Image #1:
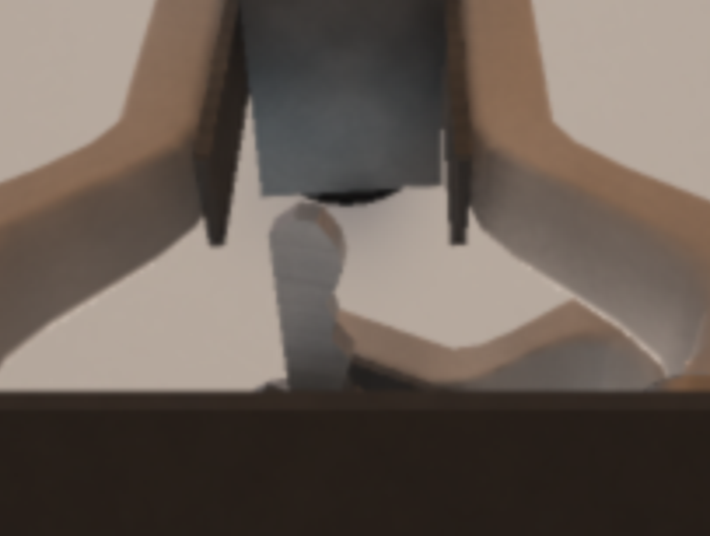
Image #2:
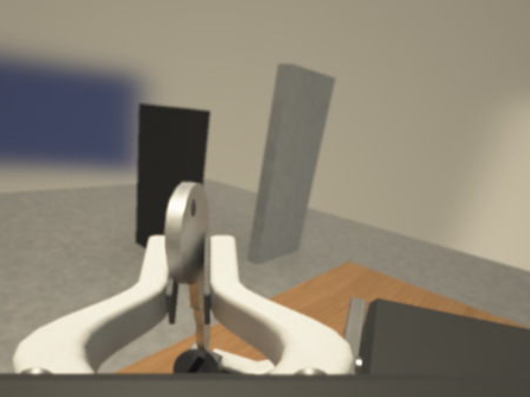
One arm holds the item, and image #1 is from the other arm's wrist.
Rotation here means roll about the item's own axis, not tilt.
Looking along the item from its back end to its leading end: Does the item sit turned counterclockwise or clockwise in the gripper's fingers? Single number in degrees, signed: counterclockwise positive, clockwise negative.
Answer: -13

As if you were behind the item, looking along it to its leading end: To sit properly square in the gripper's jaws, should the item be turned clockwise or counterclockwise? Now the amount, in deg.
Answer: 13° counterclockwise

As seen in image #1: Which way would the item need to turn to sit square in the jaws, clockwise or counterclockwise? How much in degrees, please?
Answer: 13° clockwise
